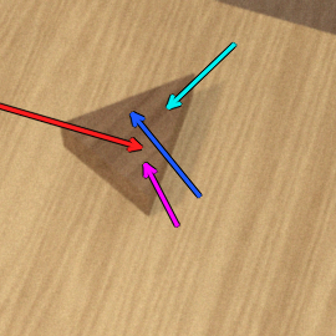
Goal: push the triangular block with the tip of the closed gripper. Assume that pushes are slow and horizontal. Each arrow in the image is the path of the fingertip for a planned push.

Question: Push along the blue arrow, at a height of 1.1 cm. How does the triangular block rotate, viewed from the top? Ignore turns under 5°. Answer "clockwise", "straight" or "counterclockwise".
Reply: counterclockwise
